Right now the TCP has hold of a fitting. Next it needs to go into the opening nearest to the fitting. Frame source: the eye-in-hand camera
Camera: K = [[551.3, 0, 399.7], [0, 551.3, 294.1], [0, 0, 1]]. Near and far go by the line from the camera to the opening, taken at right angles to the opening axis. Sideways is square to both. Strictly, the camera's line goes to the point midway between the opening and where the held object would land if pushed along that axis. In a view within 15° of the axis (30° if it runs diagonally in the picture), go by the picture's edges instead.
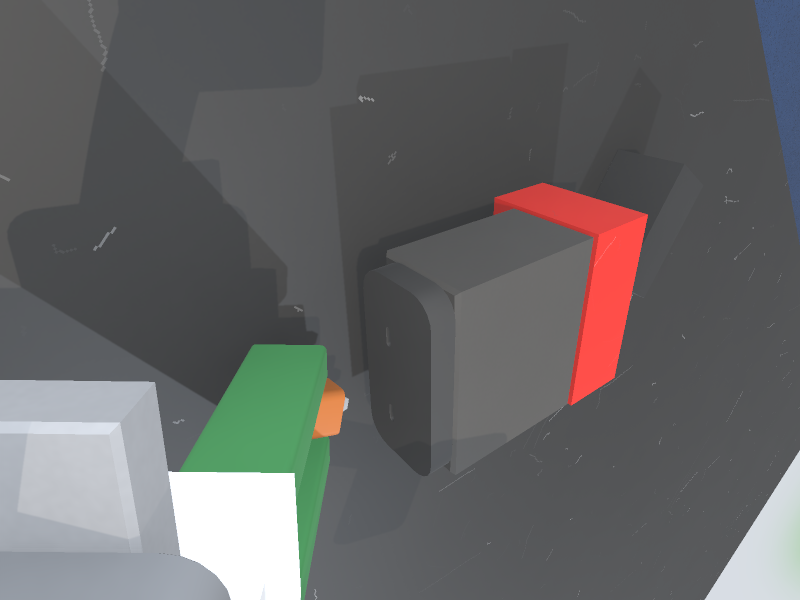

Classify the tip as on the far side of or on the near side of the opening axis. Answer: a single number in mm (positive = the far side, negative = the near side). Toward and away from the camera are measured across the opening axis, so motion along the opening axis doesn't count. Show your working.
Tip at [347, 403], opening at [391, 412]
Gap along the axis ≈ 9.2 mm
Pushed straight in, it lands at [377, 388]
Its miss has a component of 2.3 px to the far side
Scale that way ≈ 1.65 px/mm
Offset = 2.3 / 1.65 = 1.4 mm
Final answer: 1.4
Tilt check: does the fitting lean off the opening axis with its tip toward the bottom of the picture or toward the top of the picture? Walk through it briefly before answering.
Tip at [347, 403]
10 mm back along its center line: [312, 408]
If it were straight, that would be at [312, 420]
The difference has a component of 10.1 px toward the top of the picture
At about 4.2 px/mm, that's 10.1 / 4.2 = 2.4 mm
Its tail end leans asin(2.4 / 10) = 14° that way, so its tip points toward the bottom of the picture
Final answer: down
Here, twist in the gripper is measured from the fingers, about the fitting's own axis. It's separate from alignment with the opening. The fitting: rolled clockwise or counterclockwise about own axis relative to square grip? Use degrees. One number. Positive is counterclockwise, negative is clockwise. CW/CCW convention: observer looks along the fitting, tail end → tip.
0
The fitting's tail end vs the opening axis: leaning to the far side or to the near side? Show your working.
If it were straight, the fitting would be seen about 69° from end-on
It's seen about 57° from end-on
Its tail end leans 69 - 57 = 12° to the near side, so its tip points to the far side
Final answer: near side
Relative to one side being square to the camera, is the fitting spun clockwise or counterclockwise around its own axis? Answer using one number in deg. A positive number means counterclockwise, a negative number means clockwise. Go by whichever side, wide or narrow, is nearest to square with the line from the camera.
-30
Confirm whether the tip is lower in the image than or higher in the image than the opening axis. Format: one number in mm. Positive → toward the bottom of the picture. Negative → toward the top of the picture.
-7.0
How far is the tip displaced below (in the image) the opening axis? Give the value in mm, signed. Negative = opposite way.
-7.0
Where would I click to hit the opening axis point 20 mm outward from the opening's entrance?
[322, 448]
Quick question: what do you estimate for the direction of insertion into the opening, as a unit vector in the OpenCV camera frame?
[0.80, -0.31, 0.51]
